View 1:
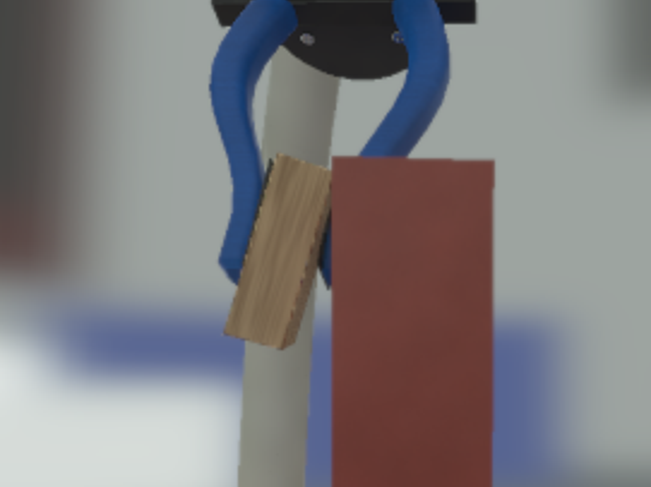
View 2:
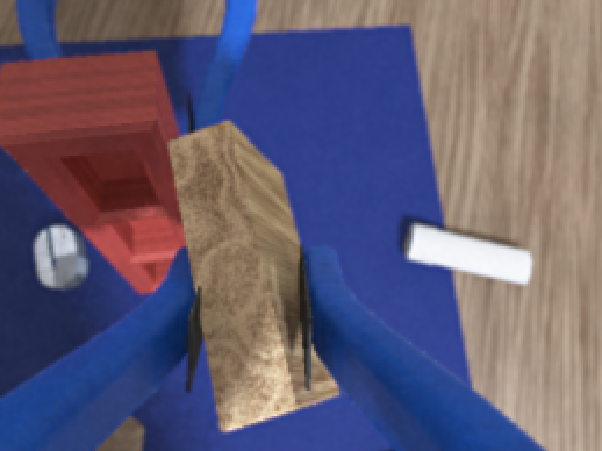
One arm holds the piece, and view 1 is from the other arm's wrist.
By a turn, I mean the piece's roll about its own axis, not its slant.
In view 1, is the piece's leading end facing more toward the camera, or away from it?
Toward
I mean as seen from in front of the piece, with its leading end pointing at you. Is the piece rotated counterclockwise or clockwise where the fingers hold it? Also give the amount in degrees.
Clockwise, 15.8°
